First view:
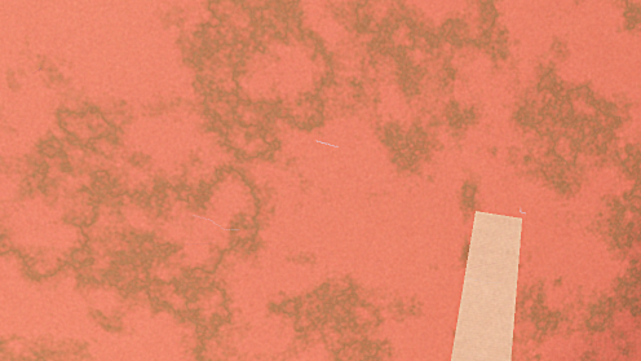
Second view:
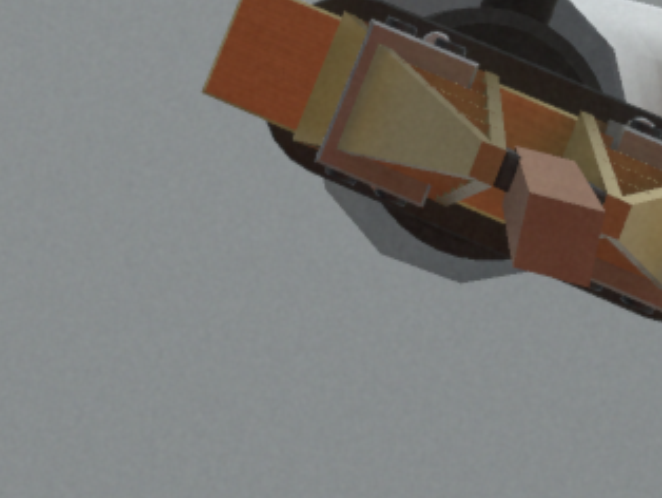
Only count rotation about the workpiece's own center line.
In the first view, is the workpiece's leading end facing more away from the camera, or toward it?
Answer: away
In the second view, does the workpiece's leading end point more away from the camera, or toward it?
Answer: toward
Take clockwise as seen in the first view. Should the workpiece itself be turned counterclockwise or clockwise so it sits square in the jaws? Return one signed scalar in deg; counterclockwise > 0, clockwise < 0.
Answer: 9.0
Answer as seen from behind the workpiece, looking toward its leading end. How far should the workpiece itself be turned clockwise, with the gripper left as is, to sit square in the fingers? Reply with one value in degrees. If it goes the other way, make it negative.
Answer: -9.0
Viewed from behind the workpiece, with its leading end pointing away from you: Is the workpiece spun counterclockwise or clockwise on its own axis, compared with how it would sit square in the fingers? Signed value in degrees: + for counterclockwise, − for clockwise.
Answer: -9.0
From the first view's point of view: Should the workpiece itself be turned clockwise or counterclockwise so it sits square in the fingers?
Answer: counterclockwise
